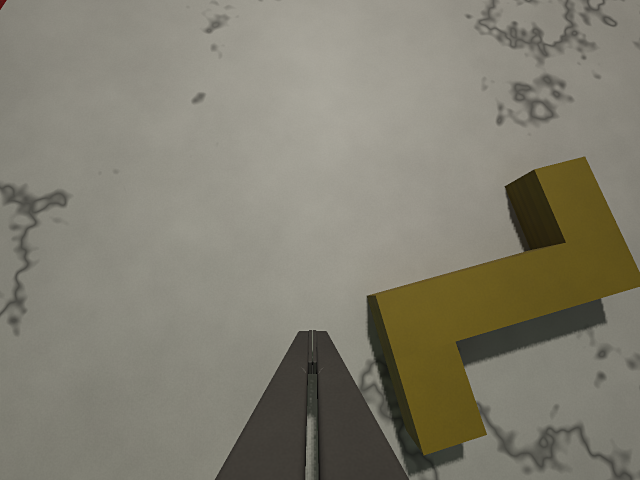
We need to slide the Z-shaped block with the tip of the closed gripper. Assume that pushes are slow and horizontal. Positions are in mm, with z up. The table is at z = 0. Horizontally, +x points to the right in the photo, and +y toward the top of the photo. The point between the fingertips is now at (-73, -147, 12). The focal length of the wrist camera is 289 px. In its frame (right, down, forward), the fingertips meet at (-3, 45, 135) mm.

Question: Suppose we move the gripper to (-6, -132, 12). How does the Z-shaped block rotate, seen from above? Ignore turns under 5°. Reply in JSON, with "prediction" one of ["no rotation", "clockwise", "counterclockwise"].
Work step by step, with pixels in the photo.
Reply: The push goes from (312, 335) to (449, 303).
In the photo, it goes mostly right.
The center of mass is at (497, 290).
The push's line passes through the center of mass.
Pushing right, through the center of mass, slides it with almost no turn.
Answer: {"prediction": "no rotation"}
